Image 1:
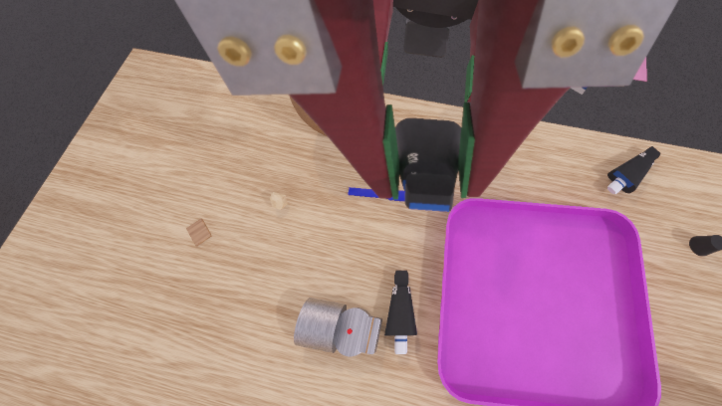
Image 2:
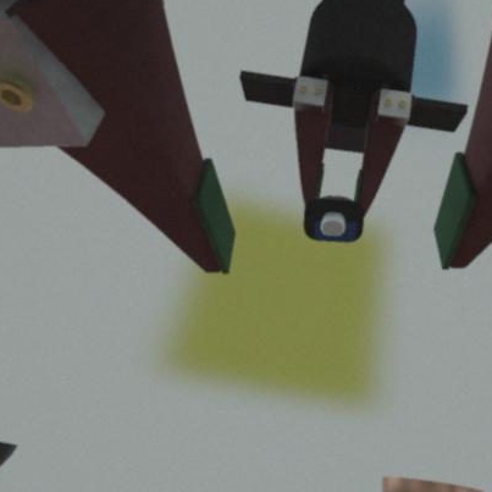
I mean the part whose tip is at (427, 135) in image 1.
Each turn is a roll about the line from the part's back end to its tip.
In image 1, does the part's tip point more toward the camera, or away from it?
away
